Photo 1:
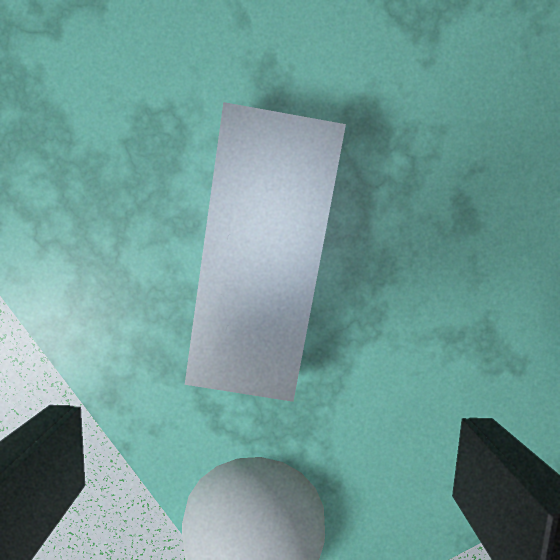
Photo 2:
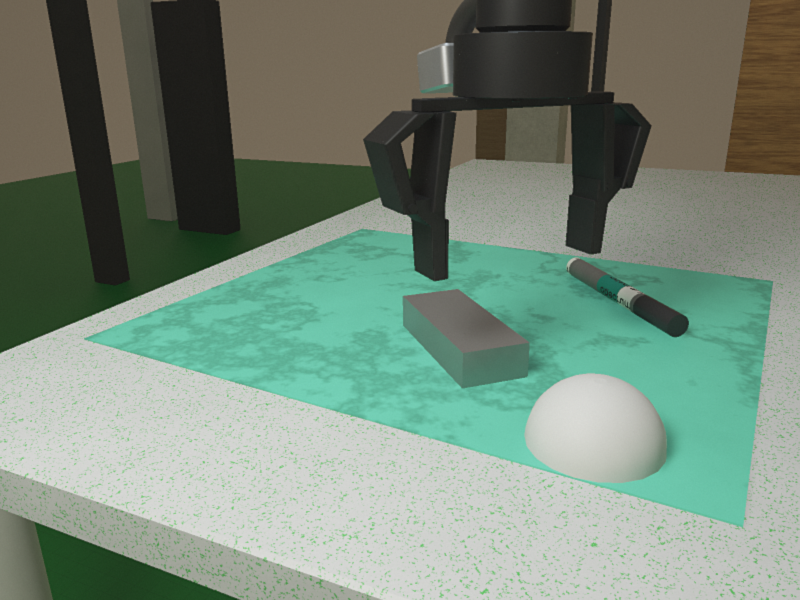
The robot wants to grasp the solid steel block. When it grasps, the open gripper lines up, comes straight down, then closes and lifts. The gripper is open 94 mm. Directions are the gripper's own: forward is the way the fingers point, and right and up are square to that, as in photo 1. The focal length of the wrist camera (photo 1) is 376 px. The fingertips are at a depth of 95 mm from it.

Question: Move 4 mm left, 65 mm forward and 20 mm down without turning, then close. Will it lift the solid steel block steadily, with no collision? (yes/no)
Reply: no

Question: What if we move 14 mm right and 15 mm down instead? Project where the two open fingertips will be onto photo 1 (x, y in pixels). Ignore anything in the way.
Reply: [140, 500] and [501, 510]

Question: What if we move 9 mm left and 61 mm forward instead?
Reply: [137, 357] and [366, 364]
